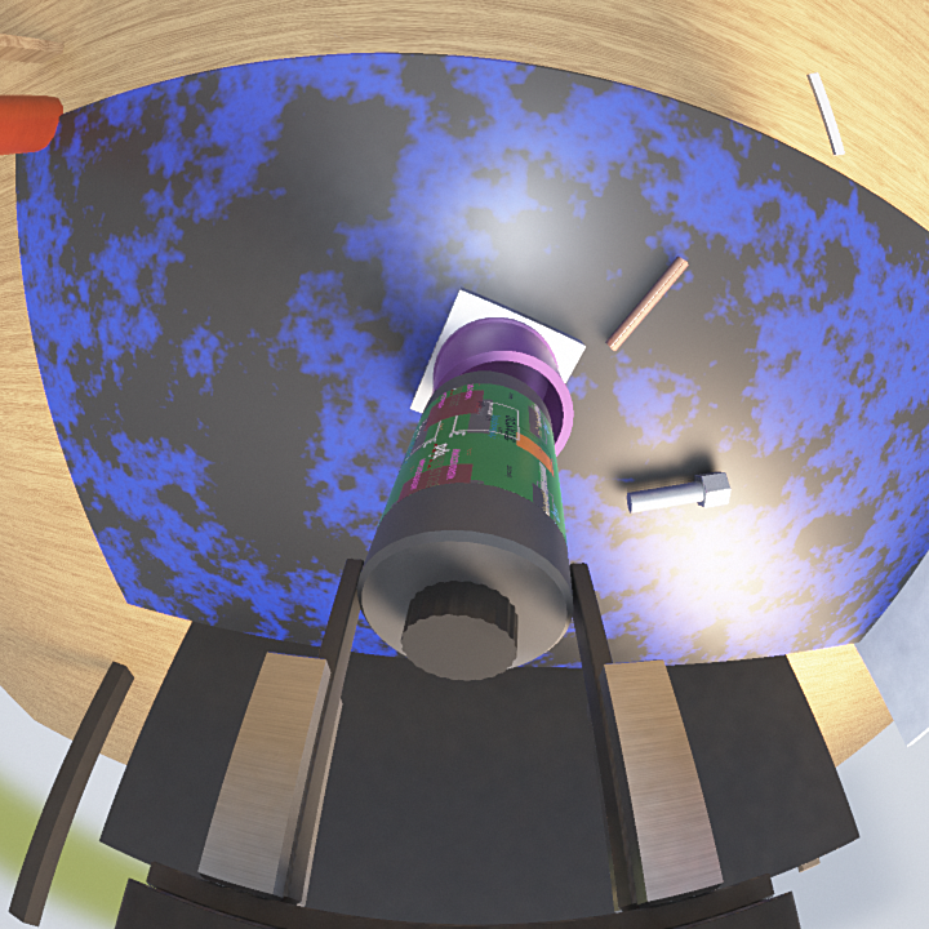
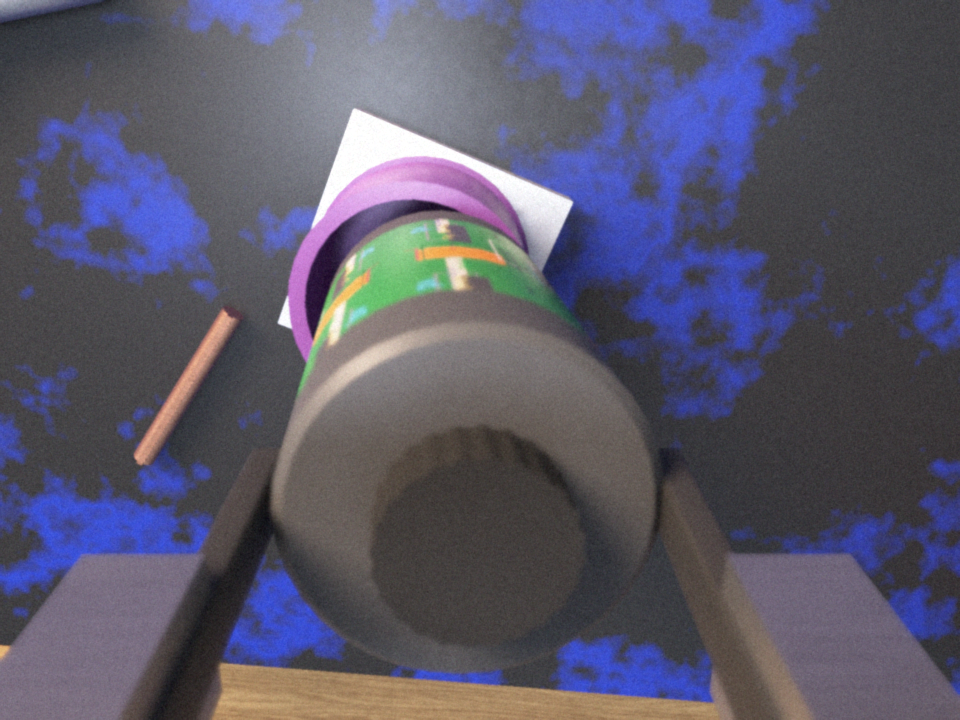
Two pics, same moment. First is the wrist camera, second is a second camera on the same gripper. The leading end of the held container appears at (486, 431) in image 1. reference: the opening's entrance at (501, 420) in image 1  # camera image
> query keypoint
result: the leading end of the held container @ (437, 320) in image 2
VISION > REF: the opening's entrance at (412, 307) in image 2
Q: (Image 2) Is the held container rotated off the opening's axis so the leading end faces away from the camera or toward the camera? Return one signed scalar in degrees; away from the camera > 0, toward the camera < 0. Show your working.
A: If it were straight, the held container would be seen about 16° from end-on
It's seen about 16° from end-on
Its rear end leans 16 - 16 = 0°
=> 0

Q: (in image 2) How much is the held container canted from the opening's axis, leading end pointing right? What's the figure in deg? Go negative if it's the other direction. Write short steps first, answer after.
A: Leading end at (437, 320)
50 mm back along its center line: (447, 379)
If it were straight, that would be at (431, 380)
The difference has a component of 16.5 px right
At about 4.25 px/mm, that's 16.5 / 4.25 = 3.9 mm
Its rear end leans asin(3.9 / 50) = 4° that way, so its leading end points left
=> -4

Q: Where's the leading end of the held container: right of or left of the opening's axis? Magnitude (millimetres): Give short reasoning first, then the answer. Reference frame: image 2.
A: Leading end at (437, 320), opening at (412, 307)
Gap along the axis ≈ 13.3 mm
Pushed straight in, it lands at (439, 308)
Its miss has a component of 27.0 px right
Scale that way ≈ 3.27 px/mm
Offset = 27.0 / 3.27 = 8.3 mm
=> right, 8.3 mm

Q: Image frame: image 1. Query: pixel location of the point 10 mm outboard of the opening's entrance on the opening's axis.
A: (502, 429)

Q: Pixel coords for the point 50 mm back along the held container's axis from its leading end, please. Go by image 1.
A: (478, 489)

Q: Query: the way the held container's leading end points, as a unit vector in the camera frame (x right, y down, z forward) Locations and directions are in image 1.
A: [0.10, -0.53, 0.84]

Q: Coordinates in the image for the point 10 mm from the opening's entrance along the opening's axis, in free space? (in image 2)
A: (410, 316)

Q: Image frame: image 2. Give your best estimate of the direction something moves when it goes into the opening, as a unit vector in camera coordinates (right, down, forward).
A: [0.00, -0.32, 0.95]

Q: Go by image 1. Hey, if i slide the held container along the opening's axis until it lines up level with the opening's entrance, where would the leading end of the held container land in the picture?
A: (485, 419)
